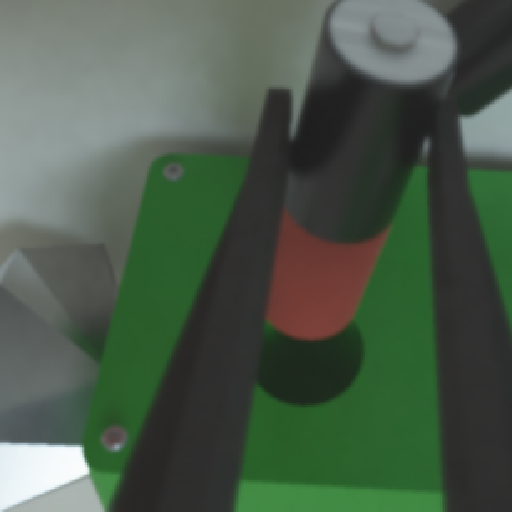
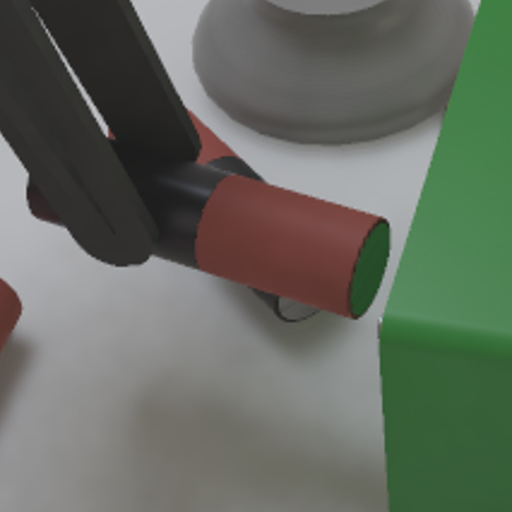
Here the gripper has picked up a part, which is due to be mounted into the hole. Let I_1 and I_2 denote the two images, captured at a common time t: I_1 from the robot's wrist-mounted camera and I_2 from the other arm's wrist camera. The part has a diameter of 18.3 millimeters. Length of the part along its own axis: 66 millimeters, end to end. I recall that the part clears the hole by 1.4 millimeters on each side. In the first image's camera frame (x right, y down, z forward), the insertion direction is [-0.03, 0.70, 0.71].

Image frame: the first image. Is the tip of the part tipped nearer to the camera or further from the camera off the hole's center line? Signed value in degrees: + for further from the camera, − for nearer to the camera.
+1
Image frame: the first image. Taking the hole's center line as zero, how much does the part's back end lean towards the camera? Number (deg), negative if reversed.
+1
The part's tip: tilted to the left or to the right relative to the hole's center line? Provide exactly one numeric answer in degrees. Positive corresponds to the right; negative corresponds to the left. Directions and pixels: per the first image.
-10
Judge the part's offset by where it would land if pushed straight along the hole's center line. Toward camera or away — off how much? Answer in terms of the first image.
5.0 mm away from the camera.
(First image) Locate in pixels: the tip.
[306, 292]
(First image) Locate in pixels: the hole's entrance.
[305, 349]
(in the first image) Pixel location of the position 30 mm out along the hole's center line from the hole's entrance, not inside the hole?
[304, 257]
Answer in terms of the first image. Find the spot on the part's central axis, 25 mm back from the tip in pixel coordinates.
[333, 211]
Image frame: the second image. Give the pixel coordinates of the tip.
[371, 269]
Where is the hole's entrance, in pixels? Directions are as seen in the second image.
[434, 258]
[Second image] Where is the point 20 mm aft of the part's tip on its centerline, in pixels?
[268, 237]
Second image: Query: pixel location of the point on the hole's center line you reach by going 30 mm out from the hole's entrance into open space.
[265, 232]
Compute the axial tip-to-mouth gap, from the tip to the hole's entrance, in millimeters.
11.2
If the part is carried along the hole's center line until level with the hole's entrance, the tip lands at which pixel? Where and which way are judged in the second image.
[434, 278]
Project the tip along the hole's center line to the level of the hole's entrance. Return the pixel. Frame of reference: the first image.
[307, 324]
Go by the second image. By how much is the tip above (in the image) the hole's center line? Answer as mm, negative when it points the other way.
-3.4
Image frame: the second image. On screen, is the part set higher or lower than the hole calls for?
lower
